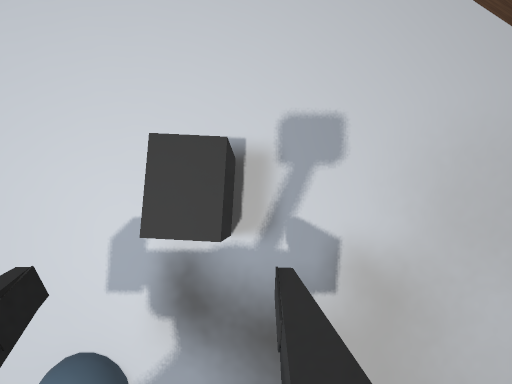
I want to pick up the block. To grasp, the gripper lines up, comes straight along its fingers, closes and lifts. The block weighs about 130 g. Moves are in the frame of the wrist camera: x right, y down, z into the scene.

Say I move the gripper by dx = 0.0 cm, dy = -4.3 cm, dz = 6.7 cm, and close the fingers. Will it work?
Yes

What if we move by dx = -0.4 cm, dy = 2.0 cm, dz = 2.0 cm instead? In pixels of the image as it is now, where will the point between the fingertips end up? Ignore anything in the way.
[164, 308]

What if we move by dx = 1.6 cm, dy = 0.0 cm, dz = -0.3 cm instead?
[193, 283]

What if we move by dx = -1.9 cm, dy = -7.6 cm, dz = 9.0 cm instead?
[174, 140]

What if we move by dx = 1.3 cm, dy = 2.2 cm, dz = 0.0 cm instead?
[189, 334]

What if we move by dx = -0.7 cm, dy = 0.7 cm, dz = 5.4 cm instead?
[178, 265]

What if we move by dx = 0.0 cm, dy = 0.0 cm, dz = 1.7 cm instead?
[170, 269]
